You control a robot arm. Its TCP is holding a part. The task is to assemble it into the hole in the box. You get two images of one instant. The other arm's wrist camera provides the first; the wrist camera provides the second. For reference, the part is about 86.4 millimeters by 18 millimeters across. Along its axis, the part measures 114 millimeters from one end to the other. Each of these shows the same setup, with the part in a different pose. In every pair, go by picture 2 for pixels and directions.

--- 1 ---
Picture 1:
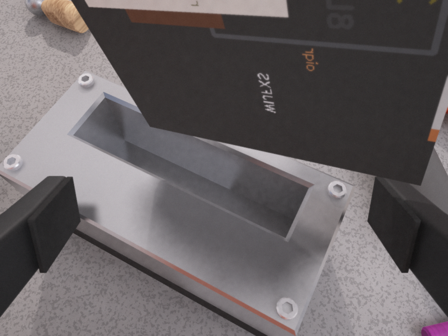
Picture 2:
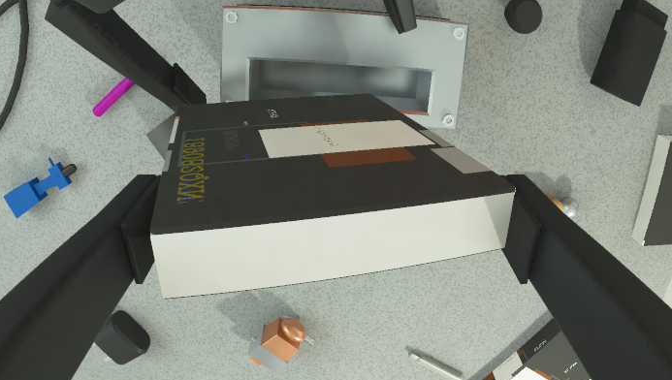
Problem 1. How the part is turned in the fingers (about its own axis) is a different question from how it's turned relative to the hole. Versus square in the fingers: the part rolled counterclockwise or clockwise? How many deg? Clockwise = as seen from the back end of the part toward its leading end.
Clockwise, 0.1°
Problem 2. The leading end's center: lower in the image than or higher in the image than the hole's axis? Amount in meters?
Lower, 0.011 m
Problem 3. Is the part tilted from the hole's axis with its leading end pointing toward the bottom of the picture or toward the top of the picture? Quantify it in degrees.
Up, 0.8°

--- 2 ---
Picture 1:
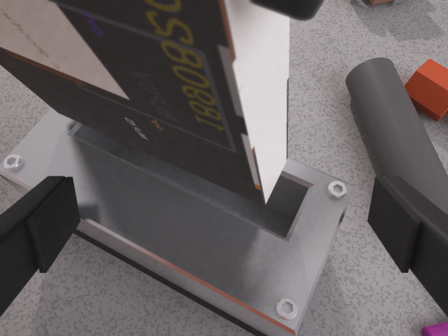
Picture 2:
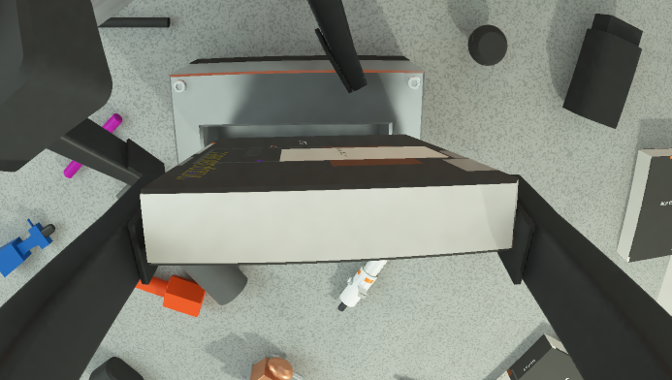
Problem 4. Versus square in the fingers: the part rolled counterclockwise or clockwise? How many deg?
Counterclockwise, 0.7°
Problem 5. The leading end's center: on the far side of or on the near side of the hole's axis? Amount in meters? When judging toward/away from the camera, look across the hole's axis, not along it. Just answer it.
Far side, 0.001 m
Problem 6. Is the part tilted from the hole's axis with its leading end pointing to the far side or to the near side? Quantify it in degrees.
Far side, 11.1°
